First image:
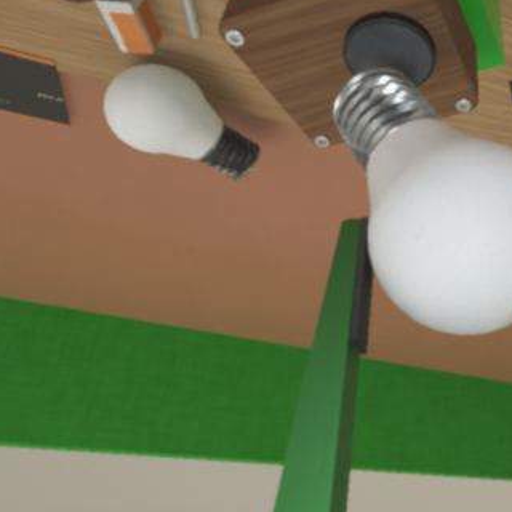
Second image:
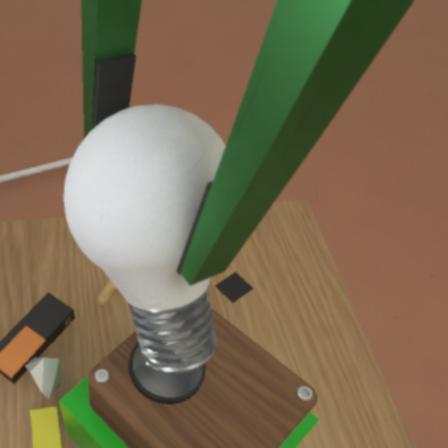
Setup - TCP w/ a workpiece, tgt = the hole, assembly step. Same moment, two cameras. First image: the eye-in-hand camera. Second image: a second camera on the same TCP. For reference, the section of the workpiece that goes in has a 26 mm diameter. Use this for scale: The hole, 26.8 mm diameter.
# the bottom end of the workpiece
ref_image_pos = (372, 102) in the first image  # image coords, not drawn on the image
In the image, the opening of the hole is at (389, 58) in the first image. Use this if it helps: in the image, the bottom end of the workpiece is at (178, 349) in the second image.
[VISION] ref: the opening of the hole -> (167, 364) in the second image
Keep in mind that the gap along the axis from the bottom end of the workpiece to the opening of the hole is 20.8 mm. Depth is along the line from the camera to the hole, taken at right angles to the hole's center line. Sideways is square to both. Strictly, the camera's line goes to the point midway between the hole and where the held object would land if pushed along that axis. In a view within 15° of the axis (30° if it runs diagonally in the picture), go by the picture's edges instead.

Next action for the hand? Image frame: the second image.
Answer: Tilt the workpiece's rear end 23 degrees to the right and 19 degrees nearer to the camera, pivoting on its leading end. Shift the workpiece 1.9 mm to the left and 2.9 mm further from the camera. Then slide it straight in.
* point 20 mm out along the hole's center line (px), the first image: (384, 102)
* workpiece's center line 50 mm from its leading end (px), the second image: (151, 214)
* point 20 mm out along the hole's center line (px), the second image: (175, 341)
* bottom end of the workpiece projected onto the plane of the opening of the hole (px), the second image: (169, 372)
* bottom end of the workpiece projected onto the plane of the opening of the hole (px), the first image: (378, 56)
